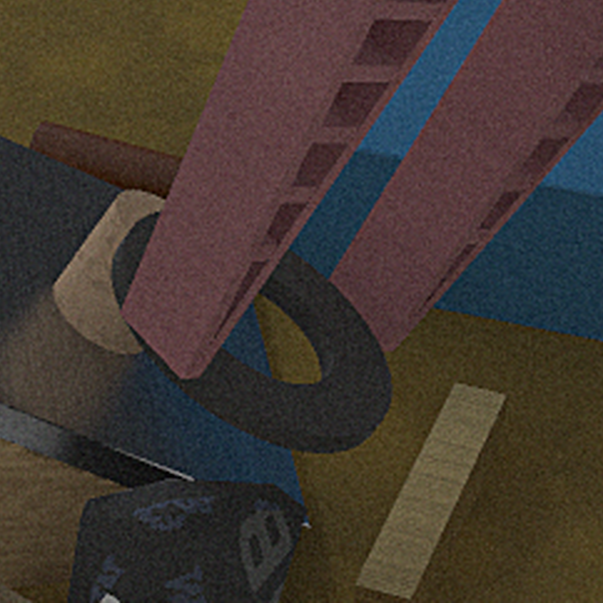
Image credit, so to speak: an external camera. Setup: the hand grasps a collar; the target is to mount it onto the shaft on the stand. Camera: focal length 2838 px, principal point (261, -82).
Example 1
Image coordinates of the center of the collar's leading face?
(246, 336)

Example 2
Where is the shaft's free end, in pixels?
(163, 228)

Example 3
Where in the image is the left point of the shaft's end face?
(118, 194)

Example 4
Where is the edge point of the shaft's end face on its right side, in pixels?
(208, 262)

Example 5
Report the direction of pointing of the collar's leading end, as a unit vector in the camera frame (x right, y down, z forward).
[-0.52, 0.76, 0.39]

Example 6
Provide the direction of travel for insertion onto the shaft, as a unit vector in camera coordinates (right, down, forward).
[-0.54, 0.77, 0.35]

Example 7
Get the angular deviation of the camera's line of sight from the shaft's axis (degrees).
64°

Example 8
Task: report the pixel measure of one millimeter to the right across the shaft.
5.0

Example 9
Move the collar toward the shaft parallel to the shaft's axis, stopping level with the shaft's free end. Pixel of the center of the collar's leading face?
(217, 375)

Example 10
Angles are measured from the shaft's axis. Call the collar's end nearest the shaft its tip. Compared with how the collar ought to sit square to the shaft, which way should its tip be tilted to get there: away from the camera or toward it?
Toward it

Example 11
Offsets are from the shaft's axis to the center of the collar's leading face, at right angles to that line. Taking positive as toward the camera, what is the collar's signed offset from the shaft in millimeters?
+35 mm

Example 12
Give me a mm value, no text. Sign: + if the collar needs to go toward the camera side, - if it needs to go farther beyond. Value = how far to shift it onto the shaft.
-35

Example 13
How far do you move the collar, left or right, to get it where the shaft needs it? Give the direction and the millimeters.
25 mm left

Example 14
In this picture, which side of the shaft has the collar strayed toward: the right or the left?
It has strayed toward the right.
